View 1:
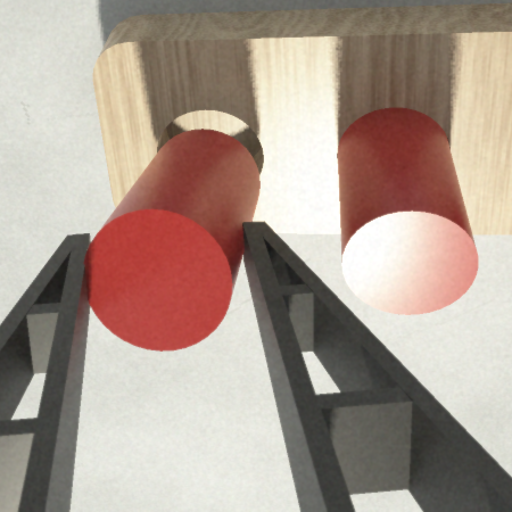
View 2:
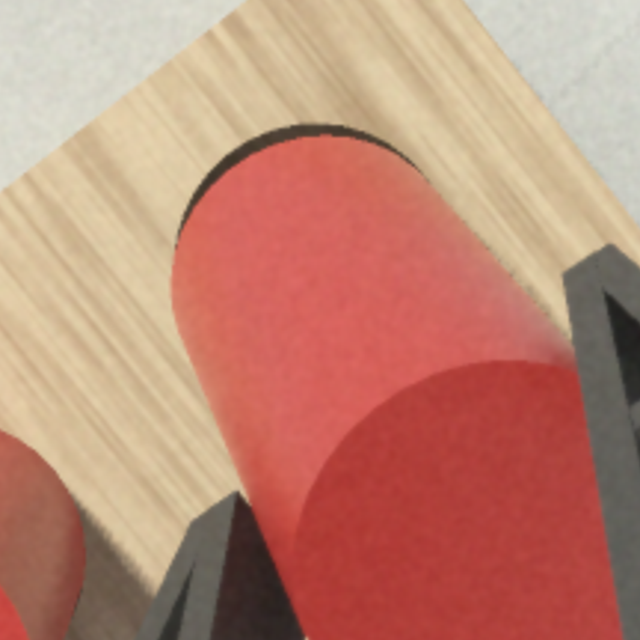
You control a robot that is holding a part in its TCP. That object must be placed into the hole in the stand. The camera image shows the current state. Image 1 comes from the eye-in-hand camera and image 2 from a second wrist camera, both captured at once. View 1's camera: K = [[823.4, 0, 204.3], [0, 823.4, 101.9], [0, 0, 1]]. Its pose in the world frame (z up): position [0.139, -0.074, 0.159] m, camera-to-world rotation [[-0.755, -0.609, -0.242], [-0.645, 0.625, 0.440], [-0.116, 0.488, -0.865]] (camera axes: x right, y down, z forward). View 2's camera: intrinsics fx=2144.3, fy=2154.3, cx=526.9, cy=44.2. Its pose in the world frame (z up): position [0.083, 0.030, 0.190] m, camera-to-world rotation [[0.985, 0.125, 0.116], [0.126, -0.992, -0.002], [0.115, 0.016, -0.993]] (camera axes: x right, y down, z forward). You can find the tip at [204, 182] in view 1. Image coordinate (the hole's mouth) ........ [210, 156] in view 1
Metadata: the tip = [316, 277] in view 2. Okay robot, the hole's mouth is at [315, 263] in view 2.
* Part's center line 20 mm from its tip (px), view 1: [187, 217]
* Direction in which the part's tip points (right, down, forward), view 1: [0.15, -0.22, 0.96]
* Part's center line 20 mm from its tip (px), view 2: [377, 373]
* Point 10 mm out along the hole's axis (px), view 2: [317, 278]
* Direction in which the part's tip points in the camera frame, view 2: [-0.30, -0.23, 0.93]
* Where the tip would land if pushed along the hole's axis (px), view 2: [314, 262]
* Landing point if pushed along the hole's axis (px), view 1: [210, 157]

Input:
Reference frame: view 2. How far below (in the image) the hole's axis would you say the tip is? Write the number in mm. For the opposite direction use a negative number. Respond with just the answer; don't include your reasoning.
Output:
-0.1

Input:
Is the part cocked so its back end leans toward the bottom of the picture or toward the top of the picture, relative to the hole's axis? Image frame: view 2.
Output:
Down

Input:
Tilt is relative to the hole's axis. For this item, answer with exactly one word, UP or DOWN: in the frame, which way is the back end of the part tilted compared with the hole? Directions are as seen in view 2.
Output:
DOWN

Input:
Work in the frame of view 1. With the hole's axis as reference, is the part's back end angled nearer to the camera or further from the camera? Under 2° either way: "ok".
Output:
Nearer

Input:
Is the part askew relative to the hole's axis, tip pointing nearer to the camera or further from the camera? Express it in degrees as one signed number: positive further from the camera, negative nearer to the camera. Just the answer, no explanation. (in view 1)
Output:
16

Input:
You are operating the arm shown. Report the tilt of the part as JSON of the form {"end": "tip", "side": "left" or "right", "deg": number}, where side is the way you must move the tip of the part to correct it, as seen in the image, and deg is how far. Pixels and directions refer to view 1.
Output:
{"end": "tip", "side": "left", "deg": 5}

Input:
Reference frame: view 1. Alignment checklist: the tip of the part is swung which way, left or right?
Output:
right
